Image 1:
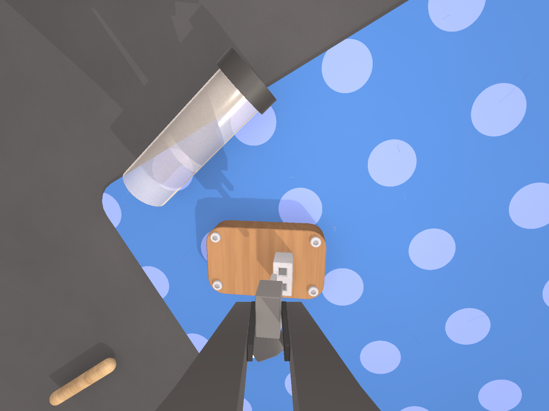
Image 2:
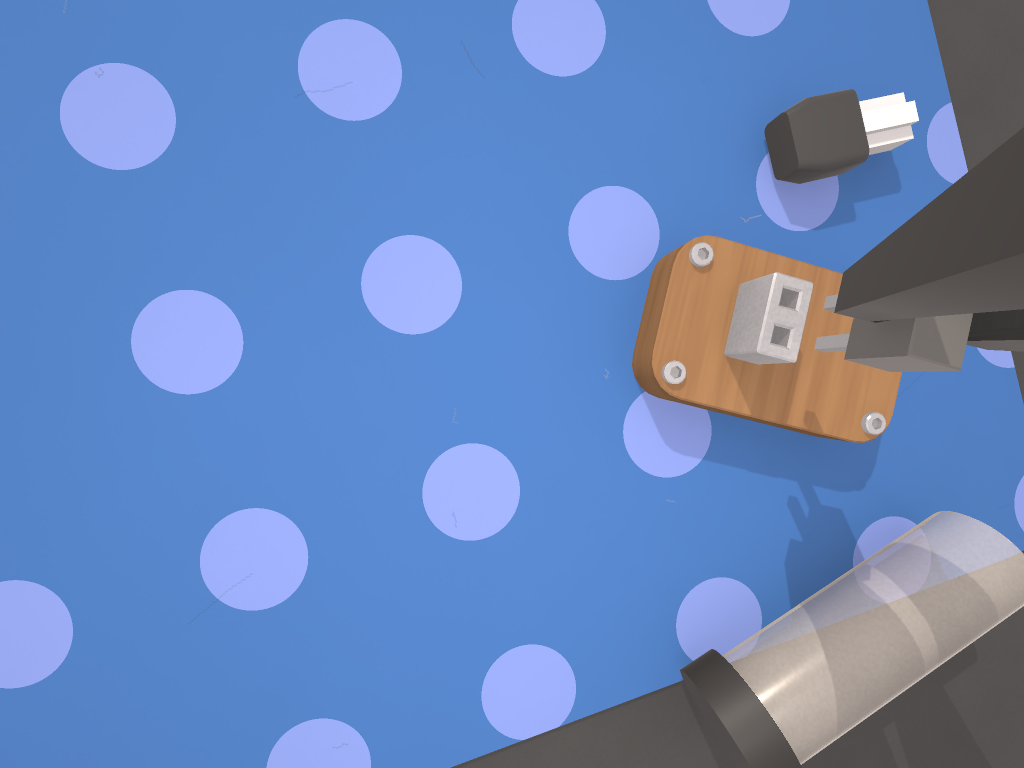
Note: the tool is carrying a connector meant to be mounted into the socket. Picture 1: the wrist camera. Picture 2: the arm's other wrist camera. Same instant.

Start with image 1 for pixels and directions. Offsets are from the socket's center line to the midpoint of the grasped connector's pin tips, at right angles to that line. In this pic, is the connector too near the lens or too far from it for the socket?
Too near

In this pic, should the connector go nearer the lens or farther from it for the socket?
Farther

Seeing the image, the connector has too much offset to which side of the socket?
The left

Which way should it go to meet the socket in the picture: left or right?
Right

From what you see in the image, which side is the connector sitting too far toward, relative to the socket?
The left
